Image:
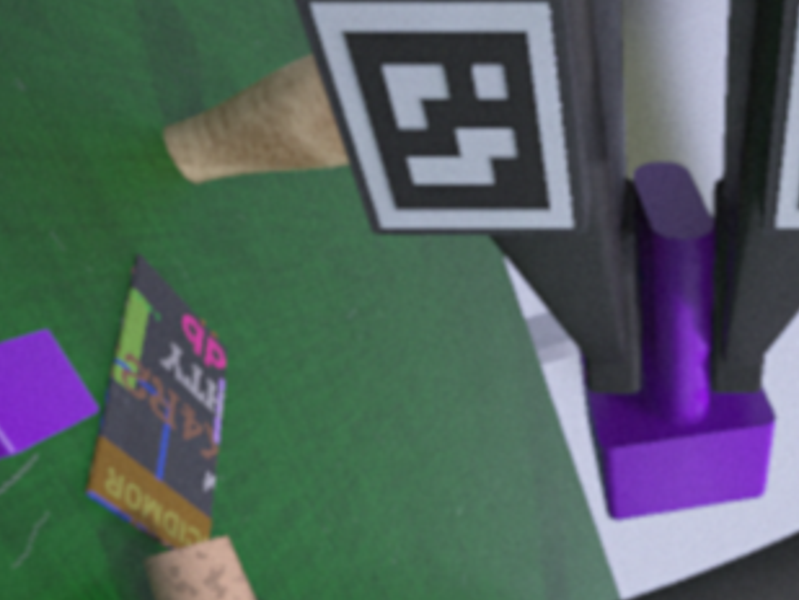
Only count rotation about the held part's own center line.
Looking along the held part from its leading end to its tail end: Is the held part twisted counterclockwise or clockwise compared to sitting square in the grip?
Clockwise
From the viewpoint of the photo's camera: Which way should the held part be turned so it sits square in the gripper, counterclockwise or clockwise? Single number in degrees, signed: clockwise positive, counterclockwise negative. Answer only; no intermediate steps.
12
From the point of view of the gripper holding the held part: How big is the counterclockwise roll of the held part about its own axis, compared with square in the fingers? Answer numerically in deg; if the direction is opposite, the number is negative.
12
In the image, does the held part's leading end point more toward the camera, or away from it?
Away
